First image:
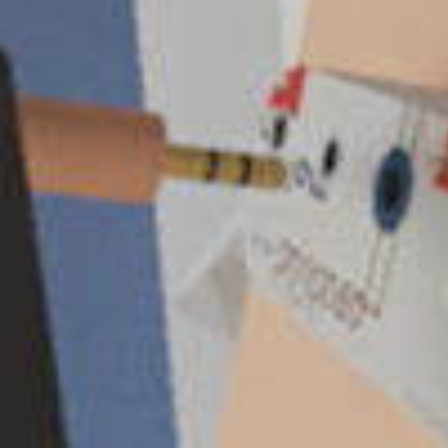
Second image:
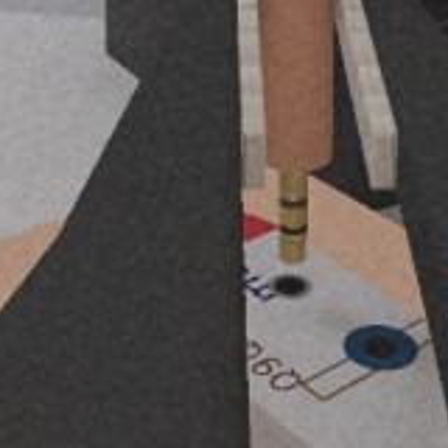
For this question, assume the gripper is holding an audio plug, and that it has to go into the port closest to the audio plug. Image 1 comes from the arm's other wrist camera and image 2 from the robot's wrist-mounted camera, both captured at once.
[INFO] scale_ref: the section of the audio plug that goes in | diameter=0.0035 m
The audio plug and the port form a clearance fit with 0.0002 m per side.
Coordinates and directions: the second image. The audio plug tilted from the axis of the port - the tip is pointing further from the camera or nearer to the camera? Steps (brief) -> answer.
Tip at (292, 259)
30 mm back along its center line: (294, 25)
If it were straight, that would be at (294, 21)
The difference has a component of 3.6 px nearer to the camera
At about 3.23 px/mm, that's 3.6 / 3.23 = 1.1 mm
Its rear end leans asin(1.1 / 30) = 2° that way, so its tip points further from the camera
Answer: Further
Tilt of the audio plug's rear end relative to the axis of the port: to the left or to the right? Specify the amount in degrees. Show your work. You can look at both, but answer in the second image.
Tip at (292, 259)
30 mm back along its center line: (294, 25)
If it were straight, that would be at (294, 21)
The difference has a component of 0.1 px to the left
At about 8.59 px/mm, that's 0.1 / 8.59 = 0.0 mm
Its rear end leans asin(0.0 / 30) = 0° that way
Answer: 0°
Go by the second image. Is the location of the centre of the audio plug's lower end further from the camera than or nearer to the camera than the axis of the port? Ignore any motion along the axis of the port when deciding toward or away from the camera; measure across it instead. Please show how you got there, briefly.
The second image: tip at (292, 259), port at (289, 286)
The first image: tip at (284, 174), port at (330, 158)
Let g be the gap along the axis, d the offset away from the second image's camera, and s the offset to the right in the second image
s ≈ 0.3 mm
In the second image it looks 3.0 mm out along the axis: 0.85 g + 0.52 d = 3.0
In the first image it looks 2.4 mm across the axis (down is positive): -0.75 d - 0.66 s = 2.4
Solving: g = 5.6 mm, d = -3.5 mm
Answer: Nearer
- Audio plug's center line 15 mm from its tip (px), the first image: (142, 156)
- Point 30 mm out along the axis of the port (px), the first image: (50, 113)
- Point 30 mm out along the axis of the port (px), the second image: (291, 56)
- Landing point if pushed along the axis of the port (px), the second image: (292, 302)
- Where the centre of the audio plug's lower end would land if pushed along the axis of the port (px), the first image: (336, 183)
